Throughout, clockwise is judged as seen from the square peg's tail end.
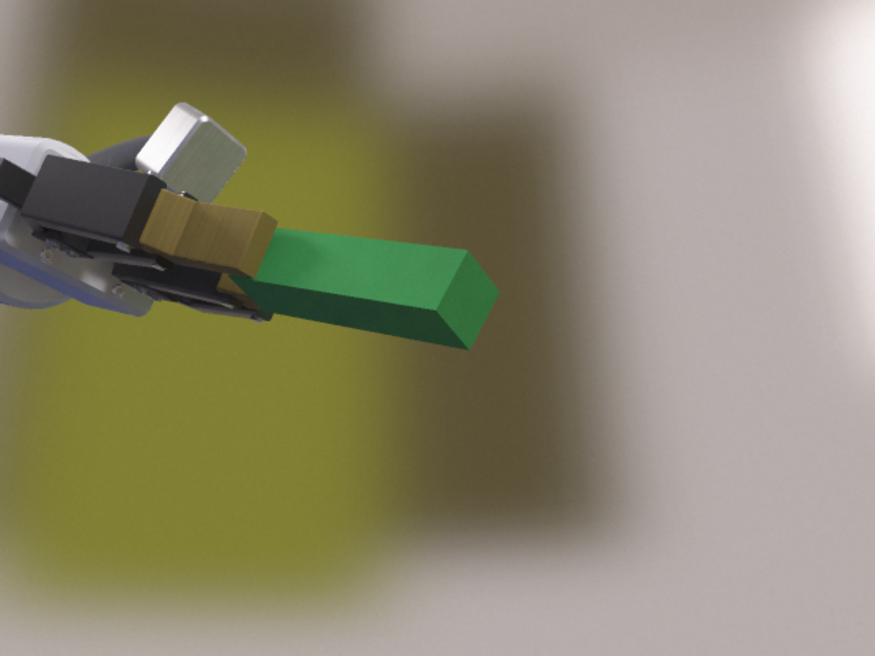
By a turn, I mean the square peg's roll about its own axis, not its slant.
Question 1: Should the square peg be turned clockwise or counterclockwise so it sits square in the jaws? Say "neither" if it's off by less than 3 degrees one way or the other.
Clockwise
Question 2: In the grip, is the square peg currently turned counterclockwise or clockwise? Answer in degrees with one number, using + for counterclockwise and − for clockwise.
12
